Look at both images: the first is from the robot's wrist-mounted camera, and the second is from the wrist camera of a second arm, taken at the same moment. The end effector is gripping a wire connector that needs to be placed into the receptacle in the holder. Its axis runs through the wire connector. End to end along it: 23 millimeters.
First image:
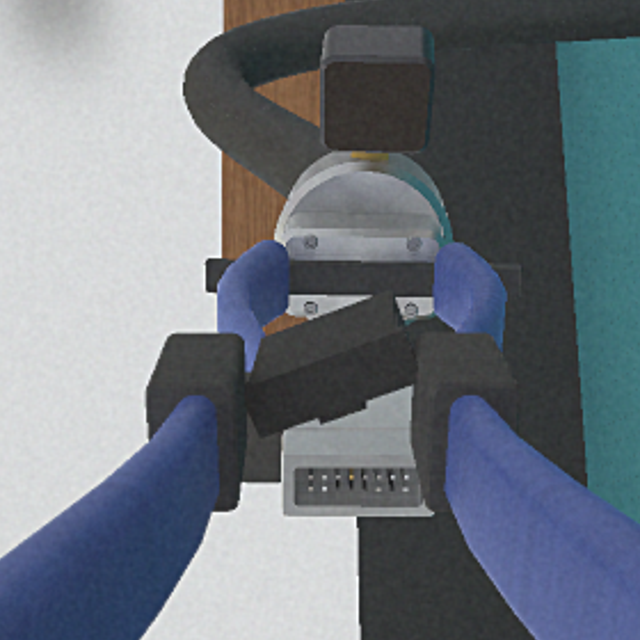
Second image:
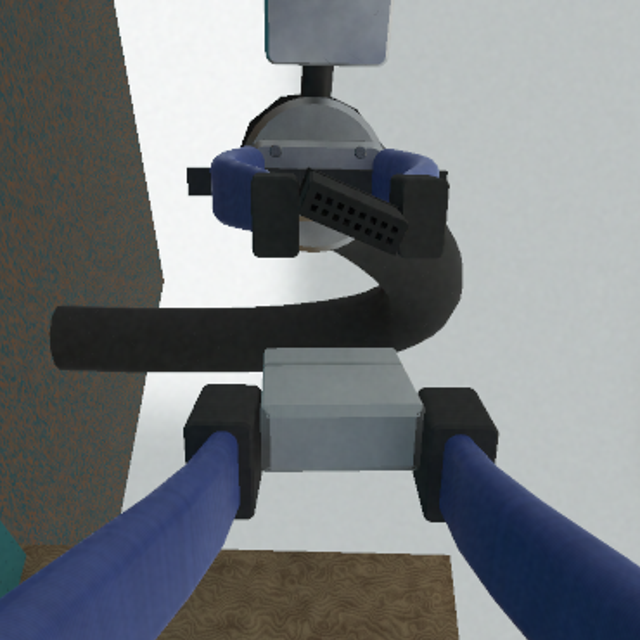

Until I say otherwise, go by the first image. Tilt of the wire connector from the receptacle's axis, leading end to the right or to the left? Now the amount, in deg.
Right, 2°
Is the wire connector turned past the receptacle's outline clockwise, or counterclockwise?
counterclockwise
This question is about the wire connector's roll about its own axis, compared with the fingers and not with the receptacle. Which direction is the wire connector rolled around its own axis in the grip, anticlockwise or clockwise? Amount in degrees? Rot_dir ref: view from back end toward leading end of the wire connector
Anticlockwise, 22°
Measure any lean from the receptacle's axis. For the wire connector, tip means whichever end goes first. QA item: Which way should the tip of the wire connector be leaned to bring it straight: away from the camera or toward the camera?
The tip should be leaned 2° toward the camera.
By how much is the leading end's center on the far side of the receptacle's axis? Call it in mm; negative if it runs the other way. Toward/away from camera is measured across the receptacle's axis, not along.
-33
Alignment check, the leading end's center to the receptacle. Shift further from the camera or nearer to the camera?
Further
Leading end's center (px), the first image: (333, 334)
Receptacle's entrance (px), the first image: (358, 487)
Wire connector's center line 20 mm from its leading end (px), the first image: (330, 377)
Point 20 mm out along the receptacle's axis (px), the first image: (364, 548)
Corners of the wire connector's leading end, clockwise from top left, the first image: (259, 338), (391, 288), (407, 330), (276, 378)
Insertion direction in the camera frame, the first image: [0.02, -0.37, 0.93]
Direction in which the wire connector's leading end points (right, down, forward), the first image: [0.06, -0.34, 0.94]
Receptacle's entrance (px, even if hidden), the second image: (329, 375)
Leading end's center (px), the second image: (354, 219)
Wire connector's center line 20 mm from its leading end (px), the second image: (349, 205)
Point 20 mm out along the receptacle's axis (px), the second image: (324, 348)
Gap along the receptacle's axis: 7 mm
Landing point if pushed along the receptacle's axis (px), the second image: (358, 223)
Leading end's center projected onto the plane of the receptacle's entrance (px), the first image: (332, 320)
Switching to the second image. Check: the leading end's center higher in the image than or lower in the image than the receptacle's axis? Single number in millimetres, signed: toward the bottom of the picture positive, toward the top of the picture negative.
-32
